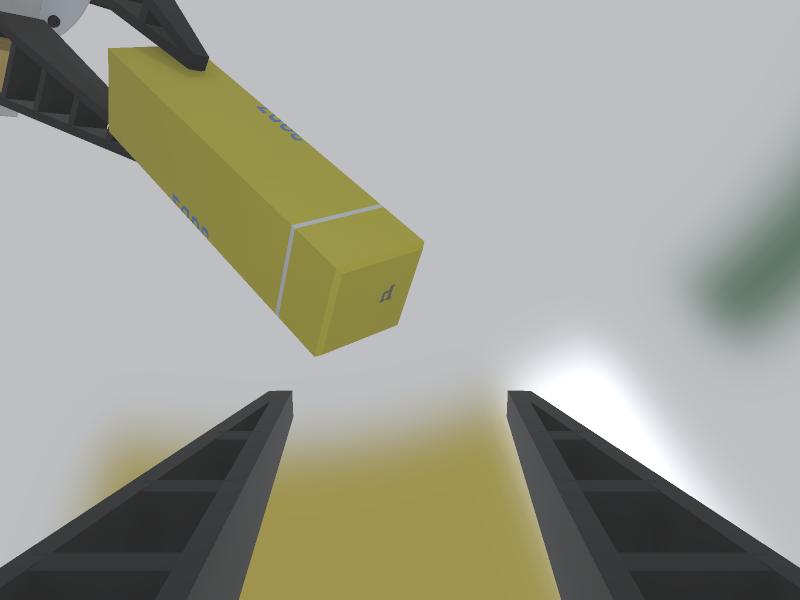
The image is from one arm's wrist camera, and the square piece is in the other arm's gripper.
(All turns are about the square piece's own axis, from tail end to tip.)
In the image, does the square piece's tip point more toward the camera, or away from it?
toward
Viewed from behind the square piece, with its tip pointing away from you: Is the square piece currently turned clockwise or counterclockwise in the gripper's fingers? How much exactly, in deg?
15 deg clockwise
